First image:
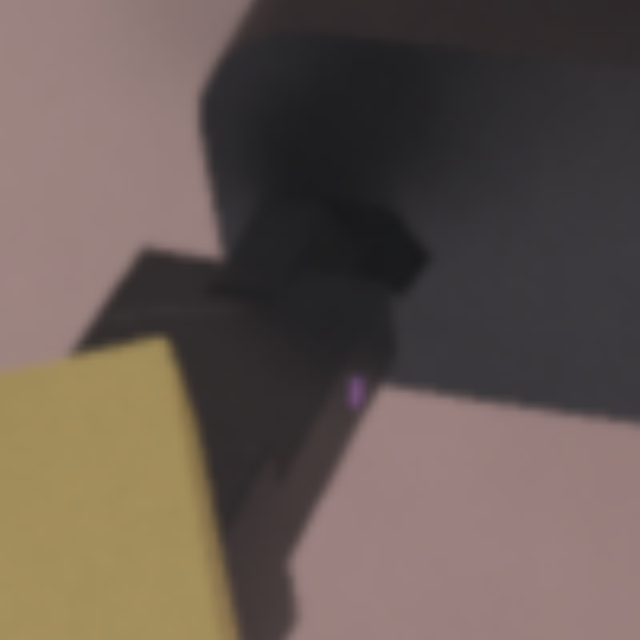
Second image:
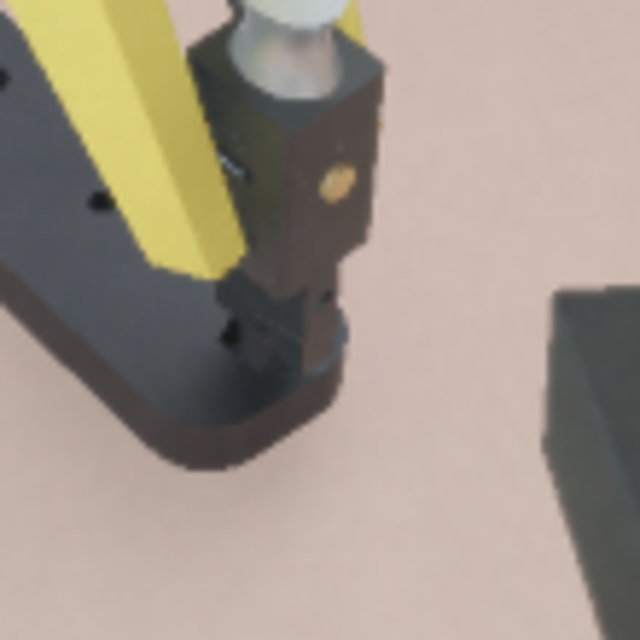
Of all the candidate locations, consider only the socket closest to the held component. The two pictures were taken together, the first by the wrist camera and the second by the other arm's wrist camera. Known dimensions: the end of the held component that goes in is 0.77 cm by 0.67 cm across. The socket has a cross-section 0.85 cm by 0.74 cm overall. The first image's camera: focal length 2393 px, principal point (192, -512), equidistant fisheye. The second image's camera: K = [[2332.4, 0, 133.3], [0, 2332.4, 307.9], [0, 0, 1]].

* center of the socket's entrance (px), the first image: (364, 248)
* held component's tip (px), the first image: (302, 242)
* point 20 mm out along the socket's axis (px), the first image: (246, 496)
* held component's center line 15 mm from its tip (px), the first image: (204, 407)
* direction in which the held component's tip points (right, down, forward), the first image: [0.39, -0.37, 0.85]
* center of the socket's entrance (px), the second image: (252, 336)
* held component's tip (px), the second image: (272, 353)
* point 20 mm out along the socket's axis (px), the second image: (263, 223)
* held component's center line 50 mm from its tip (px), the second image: (286, 63)
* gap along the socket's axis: 0.4 mm
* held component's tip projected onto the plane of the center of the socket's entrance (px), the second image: (272, 355)
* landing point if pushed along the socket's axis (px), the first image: (304, 237)

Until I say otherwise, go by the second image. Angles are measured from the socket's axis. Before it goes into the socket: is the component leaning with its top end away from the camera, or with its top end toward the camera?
toward

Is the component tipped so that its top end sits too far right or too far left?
left

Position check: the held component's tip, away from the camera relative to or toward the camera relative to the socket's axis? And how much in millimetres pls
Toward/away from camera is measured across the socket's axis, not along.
toward, 2.7 mm

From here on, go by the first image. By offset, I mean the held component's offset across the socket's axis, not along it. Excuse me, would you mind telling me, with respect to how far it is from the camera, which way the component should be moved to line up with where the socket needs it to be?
Nearer the camera

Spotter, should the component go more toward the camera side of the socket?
Yes

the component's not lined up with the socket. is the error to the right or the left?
to the left

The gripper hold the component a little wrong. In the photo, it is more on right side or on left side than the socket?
Left side
